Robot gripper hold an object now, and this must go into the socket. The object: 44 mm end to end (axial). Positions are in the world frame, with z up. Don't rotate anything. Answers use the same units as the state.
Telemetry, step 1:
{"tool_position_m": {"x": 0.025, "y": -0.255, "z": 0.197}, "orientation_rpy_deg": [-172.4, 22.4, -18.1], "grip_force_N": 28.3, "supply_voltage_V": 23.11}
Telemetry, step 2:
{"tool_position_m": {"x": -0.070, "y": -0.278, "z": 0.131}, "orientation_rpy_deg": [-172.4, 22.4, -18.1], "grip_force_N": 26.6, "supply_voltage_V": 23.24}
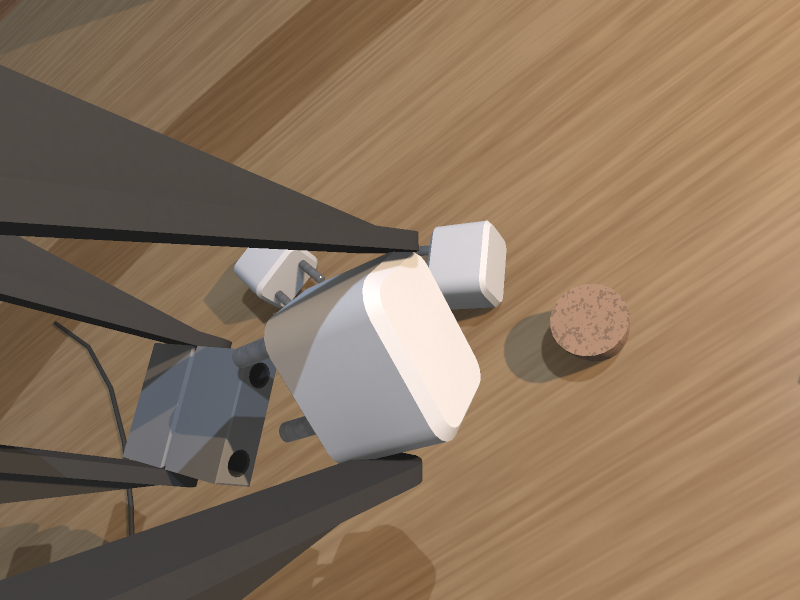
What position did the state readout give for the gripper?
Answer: {"x": -0.070, "y": -0.278, "z": 0.131}

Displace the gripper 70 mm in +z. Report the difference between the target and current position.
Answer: {"x": 0.000, "y": 0.000, "z": 0.070}
